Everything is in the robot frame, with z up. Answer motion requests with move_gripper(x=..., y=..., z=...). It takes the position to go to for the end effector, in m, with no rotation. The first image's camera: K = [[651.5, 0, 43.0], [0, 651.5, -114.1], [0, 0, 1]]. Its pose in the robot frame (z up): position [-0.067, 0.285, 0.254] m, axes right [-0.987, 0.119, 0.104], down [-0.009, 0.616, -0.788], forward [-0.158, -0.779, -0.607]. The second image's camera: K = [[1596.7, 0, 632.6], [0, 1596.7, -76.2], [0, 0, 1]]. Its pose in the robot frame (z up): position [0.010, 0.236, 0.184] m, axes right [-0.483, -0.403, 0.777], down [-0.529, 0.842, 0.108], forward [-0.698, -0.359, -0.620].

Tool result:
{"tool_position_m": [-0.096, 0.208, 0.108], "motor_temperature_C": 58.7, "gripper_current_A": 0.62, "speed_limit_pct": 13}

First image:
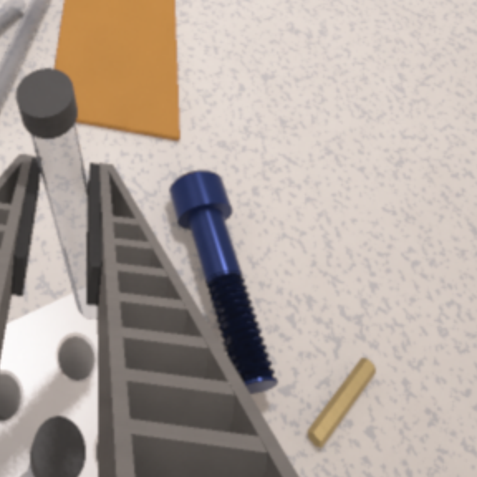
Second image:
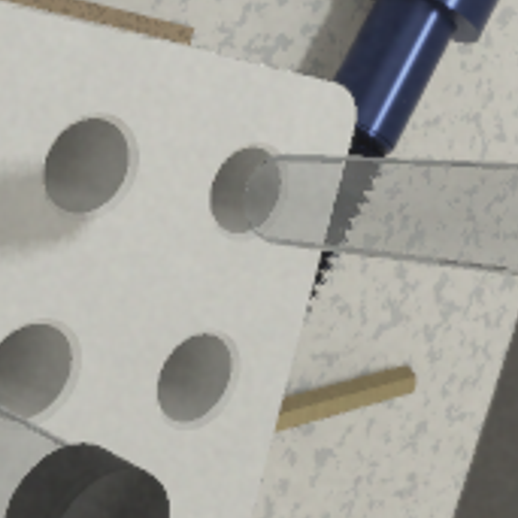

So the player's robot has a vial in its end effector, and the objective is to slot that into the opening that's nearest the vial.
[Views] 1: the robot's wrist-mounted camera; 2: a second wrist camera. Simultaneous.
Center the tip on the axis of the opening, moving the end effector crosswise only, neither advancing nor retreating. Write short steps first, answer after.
Now at [-0.096, 0.208, 0.108]
Move by [0.001, 0.004, 0.000]
x: -0.096 + 0.001 = -0.095
y: 0.208 + 0.004 = 0.212
z: 0.108 + 0.000 = 0.108
So: move_gripper(x=-0.095, y=0.212, z=0.108)

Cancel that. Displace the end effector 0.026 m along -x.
move_gripper(x=-0.122, y=0.208, z=0.108)
